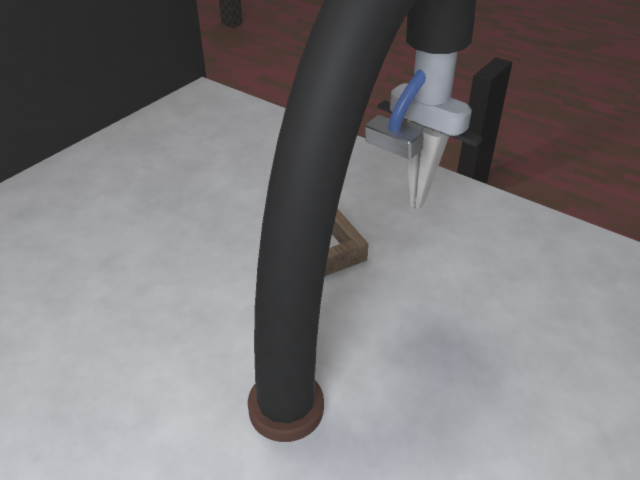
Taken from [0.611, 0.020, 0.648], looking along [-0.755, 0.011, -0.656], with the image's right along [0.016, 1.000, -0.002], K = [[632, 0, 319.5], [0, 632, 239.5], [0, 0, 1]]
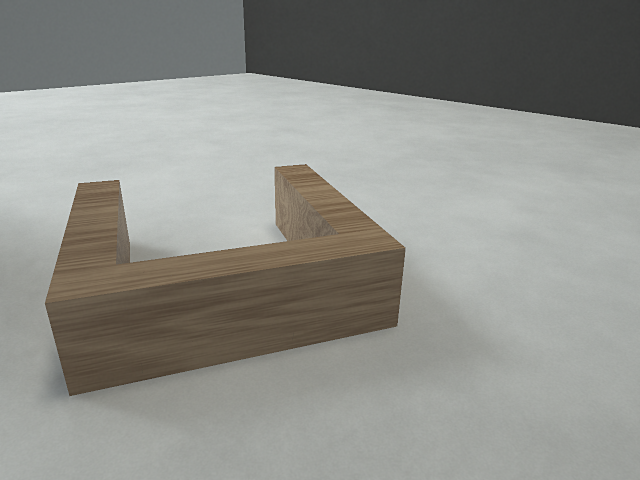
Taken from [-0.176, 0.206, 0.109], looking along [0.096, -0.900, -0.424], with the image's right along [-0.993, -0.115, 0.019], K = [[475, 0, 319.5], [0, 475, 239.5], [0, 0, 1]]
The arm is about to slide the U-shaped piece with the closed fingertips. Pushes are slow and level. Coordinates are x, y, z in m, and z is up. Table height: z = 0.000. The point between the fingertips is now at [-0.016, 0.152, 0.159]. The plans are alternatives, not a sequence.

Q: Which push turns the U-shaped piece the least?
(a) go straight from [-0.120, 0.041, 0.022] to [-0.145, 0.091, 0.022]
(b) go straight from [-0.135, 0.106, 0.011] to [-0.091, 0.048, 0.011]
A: (a)

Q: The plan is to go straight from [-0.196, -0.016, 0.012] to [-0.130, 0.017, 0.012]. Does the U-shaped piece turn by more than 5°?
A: Yes.

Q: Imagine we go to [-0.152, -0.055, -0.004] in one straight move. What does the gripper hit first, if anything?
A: The U-shaped piece

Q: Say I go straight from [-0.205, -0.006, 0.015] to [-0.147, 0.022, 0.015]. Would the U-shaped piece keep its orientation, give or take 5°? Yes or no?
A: Yes

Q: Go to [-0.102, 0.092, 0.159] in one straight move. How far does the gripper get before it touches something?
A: All the way

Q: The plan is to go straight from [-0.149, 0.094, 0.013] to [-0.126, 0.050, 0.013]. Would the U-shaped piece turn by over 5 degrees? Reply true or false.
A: false

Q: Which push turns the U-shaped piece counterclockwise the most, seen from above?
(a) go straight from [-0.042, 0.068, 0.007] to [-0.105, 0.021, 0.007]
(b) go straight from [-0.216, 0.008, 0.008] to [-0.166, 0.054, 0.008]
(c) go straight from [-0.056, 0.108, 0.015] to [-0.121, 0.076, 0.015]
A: (c)

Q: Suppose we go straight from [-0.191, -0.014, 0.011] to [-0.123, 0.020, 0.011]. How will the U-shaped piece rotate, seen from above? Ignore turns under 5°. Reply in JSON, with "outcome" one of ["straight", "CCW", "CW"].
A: {"outcome": "CCW"}

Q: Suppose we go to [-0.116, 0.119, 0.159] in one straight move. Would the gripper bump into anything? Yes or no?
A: No

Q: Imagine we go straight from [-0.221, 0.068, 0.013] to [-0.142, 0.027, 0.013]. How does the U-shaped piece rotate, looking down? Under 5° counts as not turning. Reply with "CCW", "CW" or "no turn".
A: CCW
